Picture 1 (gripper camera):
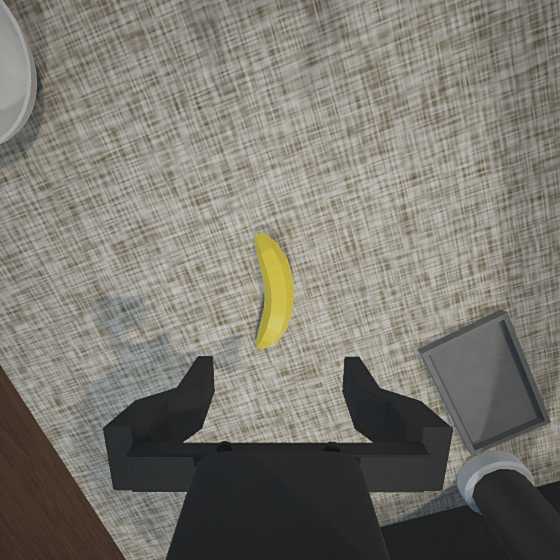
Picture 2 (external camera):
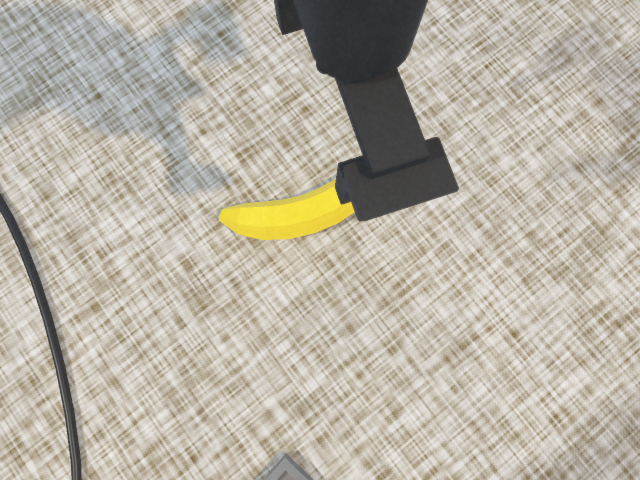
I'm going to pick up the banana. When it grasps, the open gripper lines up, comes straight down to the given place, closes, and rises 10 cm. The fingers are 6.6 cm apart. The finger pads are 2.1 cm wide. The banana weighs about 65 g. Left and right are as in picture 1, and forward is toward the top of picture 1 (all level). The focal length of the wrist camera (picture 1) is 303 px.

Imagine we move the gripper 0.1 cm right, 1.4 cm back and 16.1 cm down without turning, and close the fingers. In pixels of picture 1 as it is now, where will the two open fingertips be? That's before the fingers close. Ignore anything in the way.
(247, 300) and (311, 300)

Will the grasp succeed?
No

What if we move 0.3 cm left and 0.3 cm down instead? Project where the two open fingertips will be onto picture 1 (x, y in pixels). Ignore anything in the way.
(209, 370) and (335, 371)

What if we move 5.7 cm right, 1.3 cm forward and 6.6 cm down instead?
(312, 306) and (405, 307)

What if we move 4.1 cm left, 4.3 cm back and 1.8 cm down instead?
(155, 421) and (265, 421)

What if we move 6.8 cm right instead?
(347, 374) and (476, 374)

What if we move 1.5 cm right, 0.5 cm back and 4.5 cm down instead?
(250, 343) and (350, 343)

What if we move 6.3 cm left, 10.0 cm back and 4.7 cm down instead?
(149, 459) and (238, 459)

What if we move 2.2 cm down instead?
(221, 353) and (335, 353)

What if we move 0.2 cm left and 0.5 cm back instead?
(210, 382) and (339, 382)
